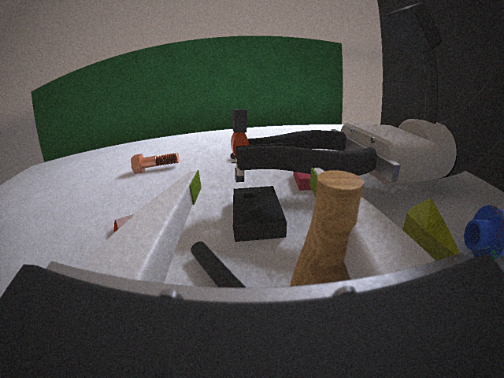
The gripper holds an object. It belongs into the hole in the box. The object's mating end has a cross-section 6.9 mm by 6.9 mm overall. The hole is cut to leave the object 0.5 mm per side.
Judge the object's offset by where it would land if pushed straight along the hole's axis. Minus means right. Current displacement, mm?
7 mm
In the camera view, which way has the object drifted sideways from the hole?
To the left
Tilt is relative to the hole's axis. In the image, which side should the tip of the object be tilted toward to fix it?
Right
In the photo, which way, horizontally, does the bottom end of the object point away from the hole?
Left
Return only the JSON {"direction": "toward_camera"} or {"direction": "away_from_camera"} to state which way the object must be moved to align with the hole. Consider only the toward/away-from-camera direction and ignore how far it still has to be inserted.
{"direction": "toward_camera"}
